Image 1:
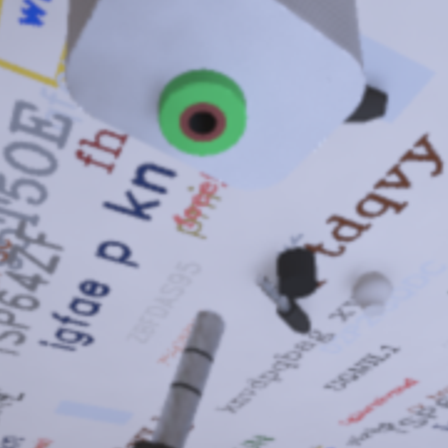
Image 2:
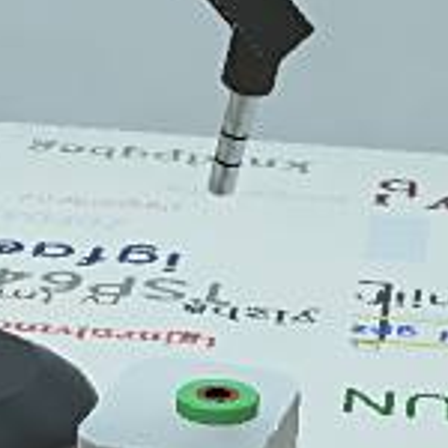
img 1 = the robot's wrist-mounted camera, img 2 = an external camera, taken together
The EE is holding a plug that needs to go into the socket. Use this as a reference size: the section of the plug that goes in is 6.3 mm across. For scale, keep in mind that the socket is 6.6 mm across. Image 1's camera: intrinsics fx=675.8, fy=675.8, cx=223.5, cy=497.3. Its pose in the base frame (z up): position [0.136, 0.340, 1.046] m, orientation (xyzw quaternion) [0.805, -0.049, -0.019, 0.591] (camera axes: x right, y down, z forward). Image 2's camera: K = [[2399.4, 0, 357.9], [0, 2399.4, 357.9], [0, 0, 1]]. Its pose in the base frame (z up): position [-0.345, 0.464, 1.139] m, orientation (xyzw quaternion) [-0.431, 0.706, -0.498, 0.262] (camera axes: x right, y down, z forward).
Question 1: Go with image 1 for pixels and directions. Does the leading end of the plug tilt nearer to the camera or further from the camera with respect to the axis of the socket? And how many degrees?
nearer, 4°

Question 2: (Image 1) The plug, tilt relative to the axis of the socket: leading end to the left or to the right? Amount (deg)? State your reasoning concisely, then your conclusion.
Leading end at (212, 316)
20 mm back along its center line: (180, 406)
If it were straight, that would be at (214, 408)
The difference has a component of 33.9 px to the left
At about 5.24 px/mm, that's 33.9 / 5.24 = 6.5 mm
Its rear end leans asin(6.5 / 20) = 19° that way, so its leading end points to the right
Final answer: right, 19°

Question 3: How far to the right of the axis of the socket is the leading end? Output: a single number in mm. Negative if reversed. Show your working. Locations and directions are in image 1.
Leading end at (212, 316), socket at (202, 122)
Gap along the axis ≈ 50.0 mm
Pushed straight in, it lands at (207, 118)
Its miss has a component of 4.8 px to the right
Scale that way ≈ 4.51 px/mm
Offset = 4.8 / 4.51 = 1.1 mm
Final answer: 1.1

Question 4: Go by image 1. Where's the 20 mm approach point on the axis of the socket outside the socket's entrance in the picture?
(204, 196)

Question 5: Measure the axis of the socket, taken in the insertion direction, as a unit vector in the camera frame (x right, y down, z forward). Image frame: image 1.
[-0.03, -0.95, 0.30]

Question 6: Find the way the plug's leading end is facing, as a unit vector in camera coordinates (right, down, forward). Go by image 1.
[0.30, -0.93, 0.23]

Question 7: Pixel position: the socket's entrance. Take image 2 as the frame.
(217, 393)

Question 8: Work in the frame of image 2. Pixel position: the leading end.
(219, 191)

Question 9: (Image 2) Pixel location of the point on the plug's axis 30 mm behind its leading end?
(247, 82)

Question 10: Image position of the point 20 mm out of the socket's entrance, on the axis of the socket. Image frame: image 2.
(221, 314)

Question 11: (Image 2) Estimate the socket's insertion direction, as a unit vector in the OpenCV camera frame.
[-0.06, 0.93, 0.37]

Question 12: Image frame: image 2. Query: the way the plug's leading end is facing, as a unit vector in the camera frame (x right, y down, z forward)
[-0.24, 0.77, 0.60]

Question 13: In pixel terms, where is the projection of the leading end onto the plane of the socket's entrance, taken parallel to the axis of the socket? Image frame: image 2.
(212, 392)

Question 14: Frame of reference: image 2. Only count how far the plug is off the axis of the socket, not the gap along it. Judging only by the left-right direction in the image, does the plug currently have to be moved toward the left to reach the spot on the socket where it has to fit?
No

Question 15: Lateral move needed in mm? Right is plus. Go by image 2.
1.4 mm
